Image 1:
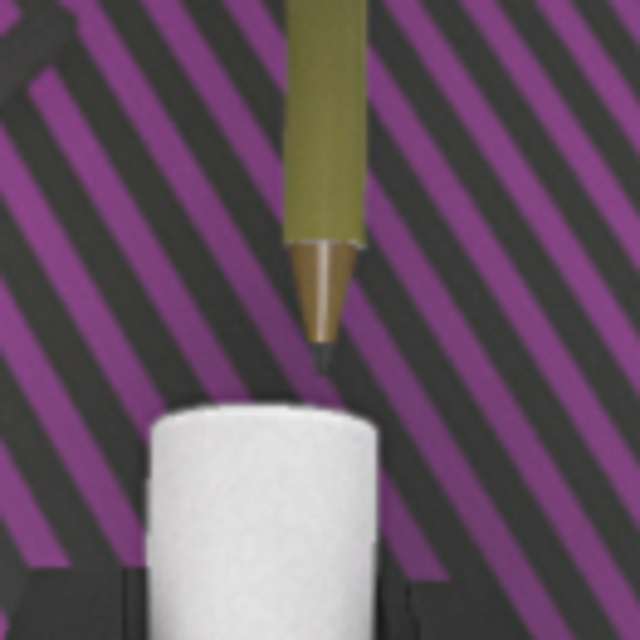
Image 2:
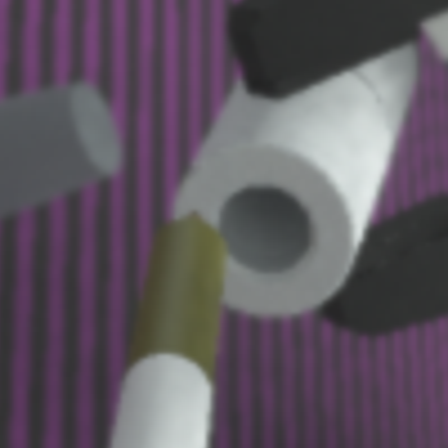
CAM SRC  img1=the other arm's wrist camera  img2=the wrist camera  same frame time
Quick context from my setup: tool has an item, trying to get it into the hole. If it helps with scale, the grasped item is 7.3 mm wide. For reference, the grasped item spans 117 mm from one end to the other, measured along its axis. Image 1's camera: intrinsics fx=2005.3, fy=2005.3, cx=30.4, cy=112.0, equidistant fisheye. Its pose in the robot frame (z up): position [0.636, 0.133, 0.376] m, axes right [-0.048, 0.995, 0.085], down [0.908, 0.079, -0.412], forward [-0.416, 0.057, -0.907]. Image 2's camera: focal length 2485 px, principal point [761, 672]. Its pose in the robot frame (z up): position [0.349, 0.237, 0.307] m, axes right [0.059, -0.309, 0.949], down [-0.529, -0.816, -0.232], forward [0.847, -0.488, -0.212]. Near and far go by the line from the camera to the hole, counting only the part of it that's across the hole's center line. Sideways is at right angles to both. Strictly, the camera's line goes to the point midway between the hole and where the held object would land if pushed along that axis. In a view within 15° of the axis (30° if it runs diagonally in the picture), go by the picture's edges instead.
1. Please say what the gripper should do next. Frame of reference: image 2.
Tilt the item's rear end 6° left and 5° to the far side, pivoting on its leading end. Shift the item 6.9 mm right. Then guide it straight in.
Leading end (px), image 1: [320, 376]
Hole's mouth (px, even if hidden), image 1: [264, 428]
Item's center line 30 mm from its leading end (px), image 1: [326, 45]
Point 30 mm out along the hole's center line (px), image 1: [270, 98]
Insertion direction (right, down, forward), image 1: [-0.05, 0.94, -0.35]
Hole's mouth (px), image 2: [263, 232]
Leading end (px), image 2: [195, 214]
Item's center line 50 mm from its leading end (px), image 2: [164, 408]
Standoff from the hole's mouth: 5.8 mm
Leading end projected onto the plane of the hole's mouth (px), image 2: [205, 194]
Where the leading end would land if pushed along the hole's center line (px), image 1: [319, 440]
